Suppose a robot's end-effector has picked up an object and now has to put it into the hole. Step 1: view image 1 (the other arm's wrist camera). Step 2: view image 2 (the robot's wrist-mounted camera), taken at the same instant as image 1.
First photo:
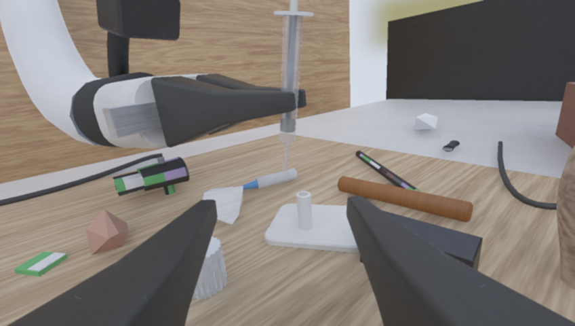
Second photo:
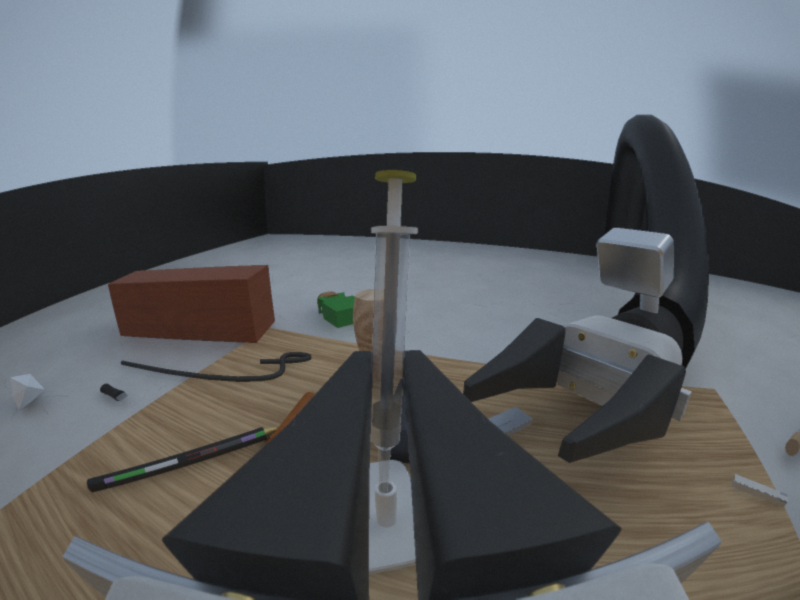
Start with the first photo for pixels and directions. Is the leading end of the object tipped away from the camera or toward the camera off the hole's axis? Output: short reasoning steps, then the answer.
If it were straight, the object would be seen about 70° from end-on
It's seen about 62° from end-on
Its top leans 70 - 62 = 8° toward the camera, so its leading end points away from the camera
Answer: away
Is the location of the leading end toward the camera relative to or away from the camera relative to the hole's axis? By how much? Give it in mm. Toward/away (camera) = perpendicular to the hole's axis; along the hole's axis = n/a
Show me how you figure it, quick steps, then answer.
The first photo: leading end at (285, 174), hole at (303, 193)
The second photo: leading end at (383, 491), hole at (385, 487)
Let g be the gap along the axis, d the offset away from the first photo's camera, and s the offset to the right in the first photo
s ≈ -9.8 mm
In the first photo it looks 12.7 mm out along the axis: 0.91 g + 0.42 d + 0.01 s = 12.7
In the second photo it looks -0.8 mm across the axis (right is positive): -0.89 d - 0.45 s = -0.8
Solving: g = 11.4 mm, d = 5.9 mm
Answer: away, 5.9 mm
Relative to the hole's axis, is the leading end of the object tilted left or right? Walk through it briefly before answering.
Leading end at (285, 174)
50 mm back along its center line: (289, 90)
If it were straight, that would be at (277, 89)
The difference has a component of 11.8 px right
At about 1.84 px/mm, that's 11.8 / 1.84 = 6.4 mm
Its top leans asin(6.4 / 50) = 7° that way, so its leading end points left
Answer: left
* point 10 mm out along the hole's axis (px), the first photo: (302, 178)
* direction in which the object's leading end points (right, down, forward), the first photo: [-0.05, 0.90, 0.43]
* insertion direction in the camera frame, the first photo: [0.08, 0.95, 0.31]
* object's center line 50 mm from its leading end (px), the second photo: (388, 356)
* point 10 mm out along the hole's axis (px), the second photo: (384, 470)
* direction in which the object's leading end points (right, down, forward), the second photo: [-0.04, 0.98, 0.17]
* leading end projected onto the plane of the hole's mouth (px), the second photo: (384, 510)
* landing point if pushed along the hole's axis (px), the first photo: (287, 191)
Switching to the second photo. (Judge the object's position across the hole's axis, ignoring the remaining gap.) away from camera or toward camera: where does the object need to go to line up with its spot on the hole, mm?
away from camera, 11.4 mm
